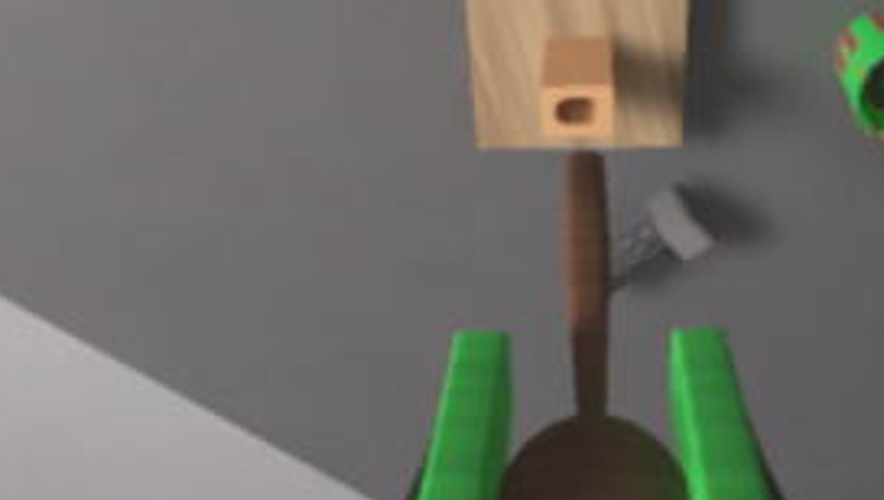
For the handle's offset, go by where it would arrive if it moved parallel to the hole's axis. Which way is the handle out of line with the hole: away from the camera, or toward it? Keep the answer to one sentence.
It is out of line away from the camera.

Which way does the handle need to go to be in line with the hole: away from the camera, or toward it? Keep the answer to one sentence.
It needs to go toward the camera.

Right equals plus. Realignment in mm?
-2.2 mm

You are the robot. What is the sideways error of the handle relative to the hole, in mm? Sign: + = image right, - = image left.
+2.2 mm

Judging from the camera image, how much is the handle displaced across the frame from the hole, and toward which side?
2.2 mm toward the right

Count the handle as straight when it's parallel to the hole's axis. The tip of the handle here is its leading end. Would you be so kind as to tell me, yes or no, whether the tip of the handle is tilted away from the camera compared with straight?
Yes

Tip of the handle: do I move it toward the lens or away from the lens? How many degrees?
Toward the lens, 7°

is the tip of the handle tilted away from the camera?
yes
